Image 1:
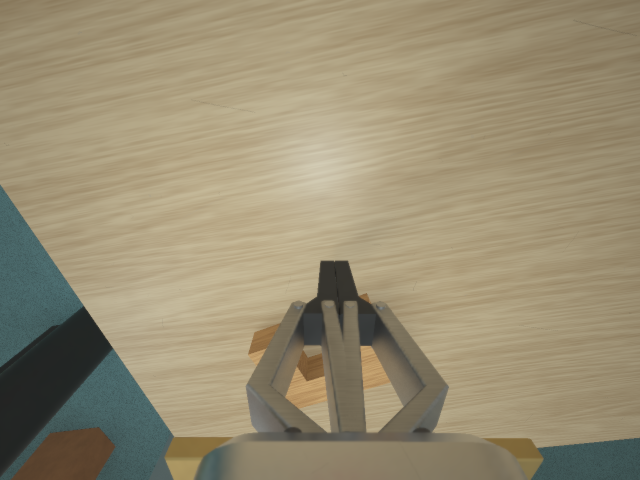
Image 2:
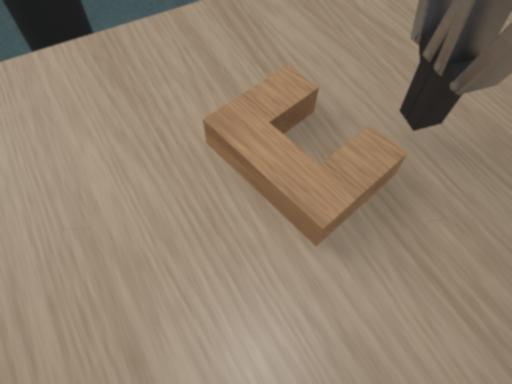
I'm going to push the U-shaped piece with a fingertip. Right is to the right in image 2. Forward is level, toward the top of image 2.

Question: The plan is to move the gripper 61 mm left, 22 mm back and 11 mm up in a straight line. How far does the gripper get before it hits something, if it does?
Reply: About 25 mm
